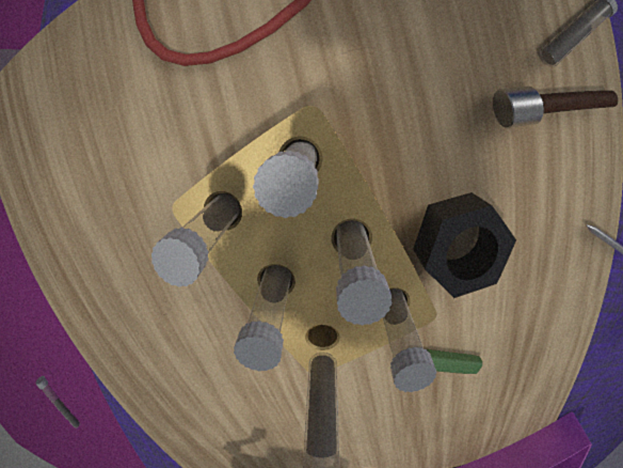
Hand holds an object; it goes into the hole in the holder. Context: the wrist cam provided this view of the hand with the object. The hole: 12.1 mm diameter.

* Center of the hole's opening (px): [322, 337]
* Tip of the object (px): [322, 360]
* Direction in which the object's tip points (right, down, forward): [0.02, -0.41, 0.91]
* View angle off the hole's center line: 41°
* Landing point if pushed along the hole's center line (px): [323, 337]
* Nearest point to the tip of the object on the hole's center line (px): [322, 361]
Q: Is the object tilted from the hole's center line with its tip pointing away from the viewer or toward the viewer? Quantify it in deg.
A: 0°
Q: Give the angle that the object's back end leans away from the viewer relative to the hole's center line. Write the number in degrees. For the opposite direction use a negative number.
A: 0
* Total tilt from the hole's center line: 0°
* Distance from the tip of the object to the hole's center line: 0.5 mm
